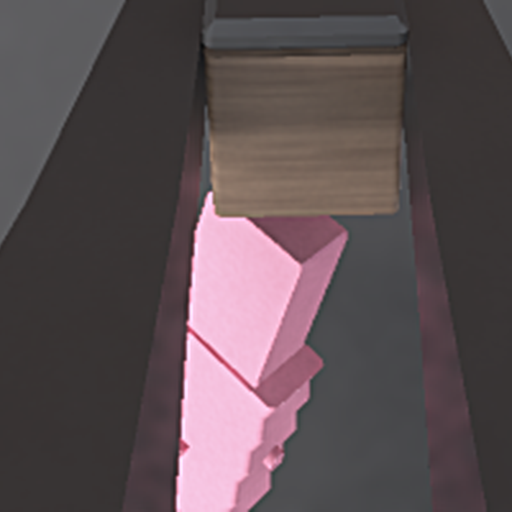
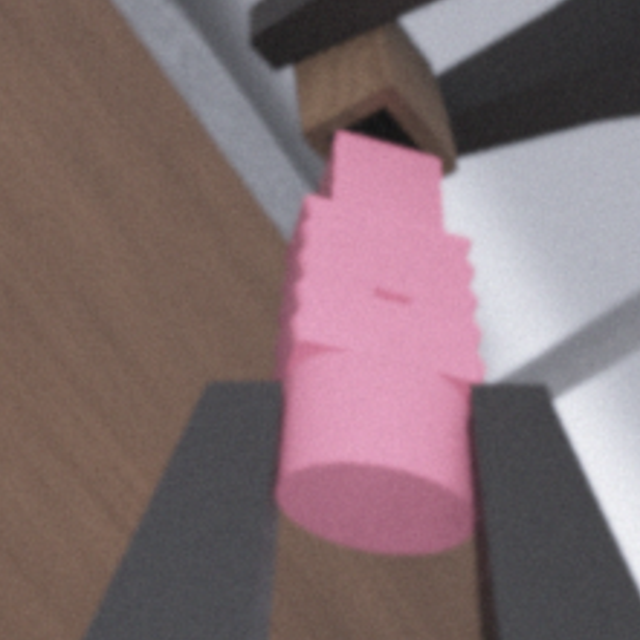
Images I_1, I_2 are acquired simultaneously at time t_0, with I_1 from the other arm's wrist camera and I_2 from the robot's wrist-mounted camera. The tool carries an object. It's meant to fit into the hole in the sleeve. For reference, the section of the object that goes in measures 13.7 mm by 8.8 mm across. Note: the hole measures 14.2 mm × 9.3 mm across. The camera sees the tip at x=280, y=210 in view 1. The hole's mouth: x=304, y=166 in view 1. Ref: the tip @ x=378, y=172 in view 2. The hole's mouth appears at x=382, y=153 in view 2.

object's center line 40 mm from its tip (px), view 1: x=196, y=436
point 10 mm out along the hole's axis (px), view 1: x=305, y=233
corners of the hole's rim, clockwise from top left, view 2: x=325, y=137, x=385, y=104, x=437, y=168, x=380, y=198
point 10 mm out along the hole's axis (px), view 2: x=393, y=204
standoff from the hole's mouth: 6.3 mm
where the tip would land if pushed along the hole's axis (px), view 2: x=372, y=140
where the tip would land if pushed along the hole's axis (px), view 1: x=279, y=168

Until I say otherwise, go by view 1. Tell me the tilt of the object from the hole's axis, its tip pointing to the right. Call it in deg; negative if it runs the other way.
16

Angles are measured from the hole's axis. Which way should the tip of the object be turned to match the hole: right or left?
Left

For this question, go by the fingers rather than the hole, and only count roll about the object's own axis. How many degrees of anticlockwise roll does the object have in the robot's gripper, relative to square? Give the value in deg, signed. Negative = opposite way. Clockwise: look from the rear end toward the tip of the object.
-17

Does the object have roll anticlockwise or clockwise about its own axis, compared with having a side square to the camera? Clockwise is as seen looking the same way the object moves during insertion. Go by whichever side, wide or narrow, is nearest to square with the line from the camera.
anticlockwise

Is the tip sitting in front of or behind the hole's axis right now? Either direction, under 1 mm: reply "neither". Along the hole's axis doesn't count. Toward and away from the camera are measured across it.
neither

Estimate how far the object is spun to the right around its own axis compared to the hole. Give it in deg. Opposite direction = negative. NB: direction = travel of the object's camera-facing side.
-41

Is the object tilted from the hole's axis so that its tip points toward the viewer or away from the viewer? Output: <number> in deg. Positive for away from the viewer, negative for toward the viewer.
1

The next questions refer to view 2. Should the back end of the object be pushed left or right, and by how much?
Right, 5°

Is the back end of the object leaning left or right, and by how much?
Left, 5°
